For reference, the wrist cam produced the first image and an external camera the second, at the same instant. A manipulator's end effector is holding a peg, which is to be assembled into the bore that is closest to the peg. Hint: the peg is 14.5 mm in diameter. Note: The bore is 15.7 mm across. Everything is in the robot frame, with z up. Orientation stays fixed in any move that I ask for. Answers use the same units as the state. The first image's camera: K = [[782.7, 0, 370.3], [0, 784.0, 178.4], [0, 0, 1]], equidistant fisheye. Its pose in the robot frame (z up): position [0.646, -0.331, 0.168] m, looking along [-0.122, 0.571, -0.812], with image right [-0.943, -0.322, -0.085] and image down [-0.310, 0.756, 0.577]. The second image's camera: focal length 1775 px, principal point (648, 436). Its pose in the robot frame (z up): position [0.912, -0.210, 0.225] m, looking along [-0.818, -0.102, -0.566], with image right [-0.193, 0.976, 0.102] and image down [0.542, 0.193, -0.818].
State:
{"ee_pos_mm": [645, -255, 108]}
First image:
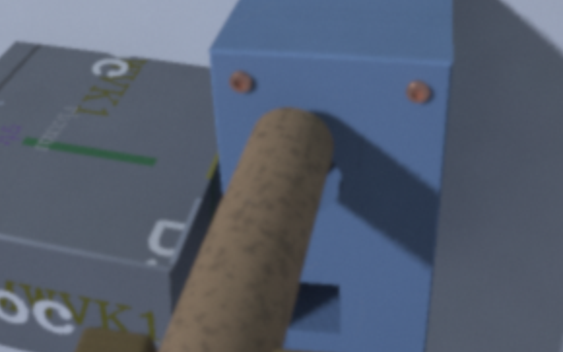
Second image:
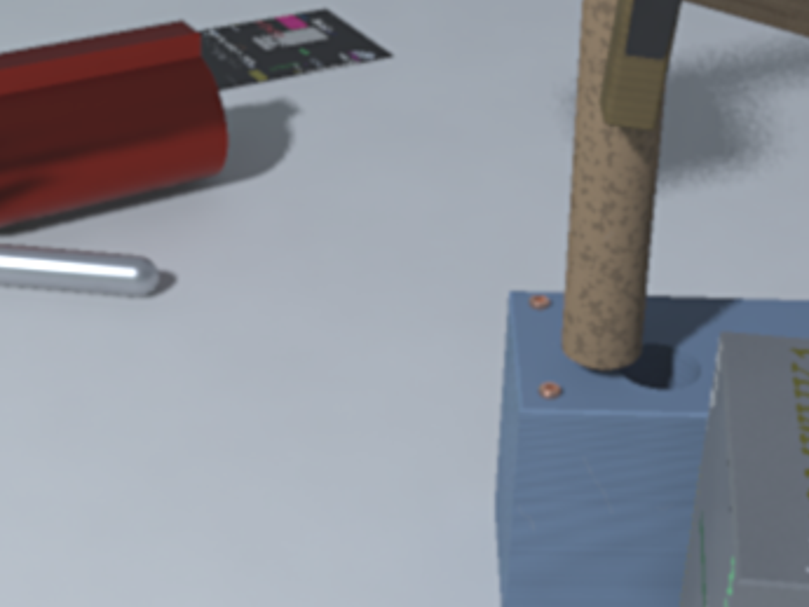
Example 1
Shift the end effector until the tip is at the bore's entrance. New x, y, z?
[641, -245, 104]

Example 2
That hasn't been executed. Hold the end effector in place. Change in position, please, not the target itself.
[0, 0, 0]
